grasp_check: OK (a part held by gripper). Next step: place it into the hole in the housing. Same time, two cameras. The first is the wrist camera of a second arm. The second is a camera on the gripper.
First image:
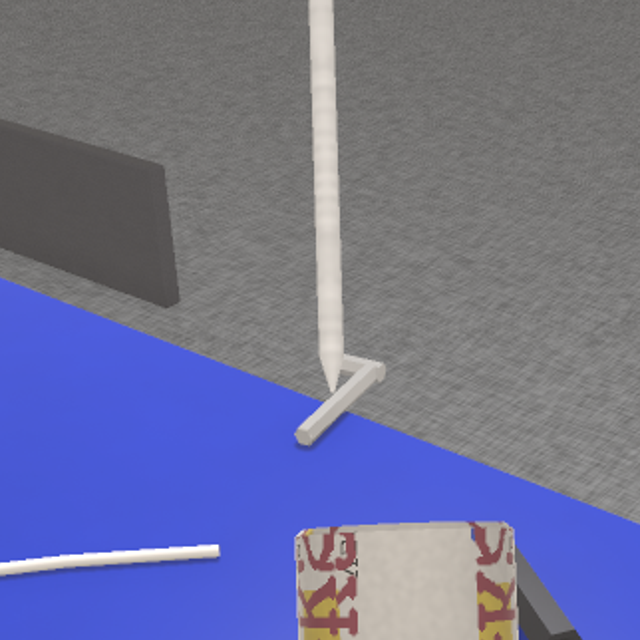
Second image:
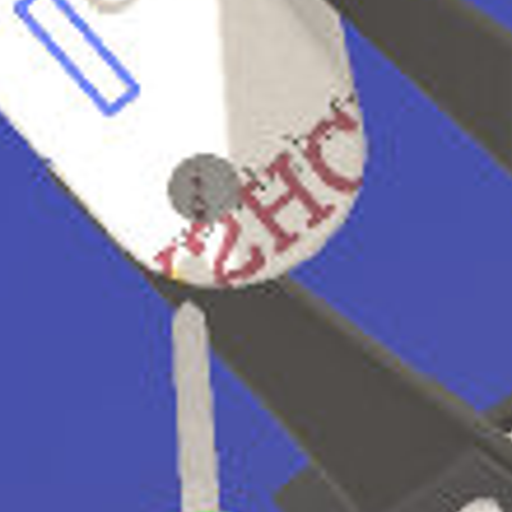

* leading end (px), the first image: (332, 392)
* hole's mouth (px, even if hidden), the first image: (375, 527)
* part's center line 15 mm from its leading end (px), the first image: (327, 204)
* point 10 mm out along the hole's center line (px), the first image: (370, 402)
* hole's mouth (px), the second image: (204, 189)
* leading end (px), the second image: (187, 303)
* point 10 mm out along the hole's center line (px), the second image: (209, 250)
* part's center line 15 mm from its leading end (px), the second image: (194, 408)
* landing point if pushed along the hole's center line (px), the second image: (183, 235)
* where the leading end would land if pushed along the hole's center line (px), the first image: (337, 528)
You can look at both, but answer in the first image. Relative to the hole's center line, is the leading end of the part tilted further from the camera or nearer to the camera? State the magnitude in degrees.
1° nearer
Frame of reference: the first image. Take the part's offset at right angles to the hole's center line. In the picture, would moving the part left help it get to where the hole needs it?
No
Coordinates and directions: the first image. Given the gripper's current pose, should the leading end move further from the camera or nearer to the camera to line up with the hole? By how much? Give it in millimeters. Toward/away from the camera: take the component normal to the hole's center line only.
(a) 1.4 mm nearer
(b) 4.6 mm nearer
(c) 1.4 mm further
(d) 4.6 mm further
c
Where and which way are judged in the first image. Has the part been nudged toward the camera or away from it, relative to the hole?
Toward it
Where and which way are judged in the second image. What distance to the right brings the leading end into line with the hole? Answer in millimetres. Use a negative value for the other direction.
1.5
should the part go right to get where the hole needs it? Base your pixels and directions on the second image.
yes
